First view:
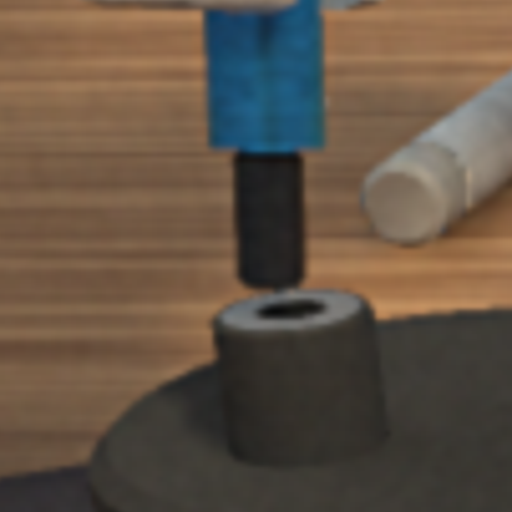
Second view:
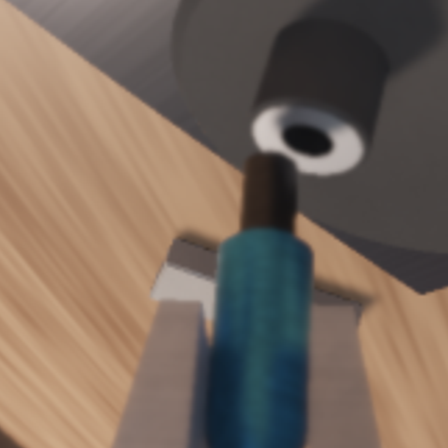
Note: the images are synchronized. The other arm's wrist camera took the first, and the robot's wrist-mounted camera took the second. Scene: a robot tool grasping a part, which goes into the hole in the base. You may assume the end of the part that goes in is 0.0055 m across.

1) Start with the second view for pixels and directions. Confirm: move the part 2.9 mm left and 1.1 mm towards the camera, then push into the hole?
Not yet. That move goes the wrong way. Tilt the part's back end 11° left and 3° away from the camera, pivoting on its tip. Move the part 2.9 mm right and 1.1 mm towards the camera. Then push it straight in.
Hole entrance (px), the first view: [291, 310]
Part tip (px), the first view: [272, 288]
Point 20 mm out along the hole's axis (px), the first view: [259, 62]
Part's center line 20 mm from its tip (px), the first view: [263, 29]
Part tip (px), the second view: [271, 160]
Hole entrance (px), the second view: [307, 140]
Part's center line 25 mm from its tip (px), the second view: [258, 390]
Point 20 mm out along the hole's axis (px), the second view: [259, 314]
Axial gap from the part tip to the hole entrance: 2.8 mm
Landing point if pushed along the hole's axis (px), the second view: [278, 139]
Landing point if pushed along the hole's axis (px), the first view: [276, 322]
